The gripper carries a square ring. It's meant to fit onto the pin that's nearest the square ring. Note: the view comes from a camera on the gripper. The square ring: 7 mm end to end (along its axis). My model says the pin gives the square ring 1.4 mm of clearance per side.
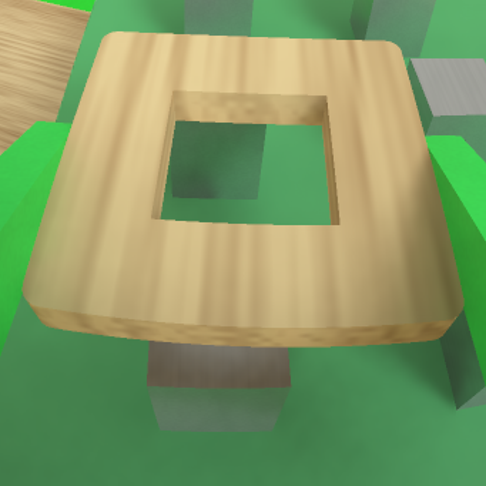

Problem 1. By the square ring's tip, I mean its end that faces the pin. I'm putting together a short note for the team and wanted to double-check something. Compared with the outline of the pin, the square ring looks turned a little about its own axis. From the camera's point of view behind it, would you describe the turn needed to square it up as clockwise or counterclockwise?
Counterclockwise
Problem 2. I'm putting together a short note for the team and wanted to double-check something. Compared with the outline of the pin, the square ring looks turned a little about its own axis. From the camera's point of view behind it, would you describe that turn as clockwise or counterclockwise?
Clockwise
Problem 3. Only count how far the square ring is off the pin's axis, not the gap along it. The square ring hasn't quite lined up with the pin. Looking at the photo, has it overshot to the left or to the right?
It has overshot to the right.
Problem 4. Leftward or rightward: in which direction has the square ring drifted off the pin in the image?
Rightward
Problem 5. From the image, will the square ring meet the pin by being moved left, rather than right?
Yes
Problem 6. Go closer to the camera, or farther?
Closer.
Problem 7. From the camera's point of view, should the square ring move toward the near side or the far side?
Toward the near side.
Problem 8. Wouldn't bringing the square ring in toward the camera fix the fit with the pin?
Yes
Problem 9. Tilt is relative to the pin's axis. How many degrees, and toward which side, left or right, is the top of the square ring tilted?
2 degrees, left
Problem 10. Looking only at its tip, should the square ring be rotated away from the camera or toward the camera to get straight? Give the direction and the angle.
Toward the camera, 2°
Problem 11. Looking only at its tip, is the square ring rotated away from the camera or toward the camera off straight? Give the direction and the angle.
Away from the camera, 2°
